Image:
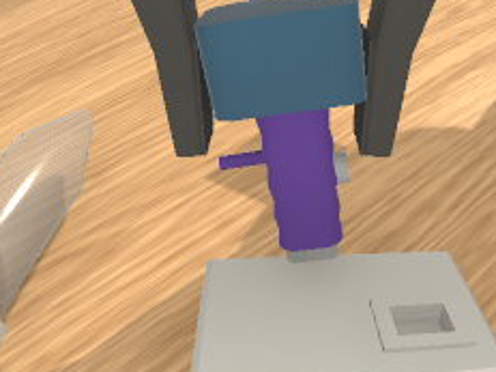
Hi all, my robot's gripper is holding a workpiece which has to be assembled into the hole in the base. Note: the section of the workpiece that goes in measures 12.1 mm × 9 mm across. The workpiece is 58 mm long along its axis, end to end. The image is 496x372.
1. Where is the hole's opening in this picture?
x=421, y=318
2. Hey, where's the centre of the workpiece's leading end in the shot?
x=313, y=251
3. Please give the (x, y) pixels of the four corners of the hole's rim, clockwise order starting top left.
x=388, y=306, x=443, y=303, x=456, y=331, x=397, y=335
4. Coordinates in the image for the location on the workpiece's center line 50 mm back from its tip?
x=282, y=45
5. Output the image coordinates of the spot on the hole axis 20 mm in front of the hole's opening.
x=436, y=235
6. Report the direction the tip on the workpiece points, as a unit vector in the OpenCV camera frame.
[0.15, 0.77, 0.62]
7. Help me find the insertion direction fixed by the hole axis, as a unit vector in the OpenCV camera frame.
[0.02, 0.83, 0.56]
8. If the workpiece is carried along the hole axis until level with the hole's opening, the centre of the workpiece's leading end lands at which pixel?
x=312, y=255
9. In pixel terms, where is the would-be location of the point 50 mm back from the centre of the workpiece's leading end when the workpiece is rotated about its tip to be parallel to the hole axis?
x=315, y=39
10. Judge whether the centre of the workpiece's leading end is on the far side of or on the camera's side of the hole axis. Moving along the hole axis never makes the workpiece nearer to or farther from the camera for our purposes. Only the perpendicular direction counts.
far side
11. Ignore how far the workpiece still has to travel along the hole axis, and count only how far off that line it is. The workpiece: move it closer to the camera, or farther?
Closer
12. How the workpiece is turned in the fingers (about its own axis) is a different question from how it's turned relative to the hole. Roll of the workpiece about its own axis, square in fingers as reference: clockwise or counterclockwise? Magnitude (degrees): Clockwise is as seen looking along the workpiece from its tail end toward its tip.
counterclockwise, 0.3°
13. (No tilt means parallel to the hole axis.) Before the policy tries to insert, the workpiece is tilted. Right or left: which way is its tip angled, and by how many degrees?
Right, 6.5 degrees
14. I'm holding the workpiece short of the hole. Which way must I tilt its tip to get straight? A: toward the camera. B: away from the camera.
A
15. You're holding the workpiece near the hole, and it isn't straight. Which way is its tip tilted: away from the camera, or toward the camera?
away
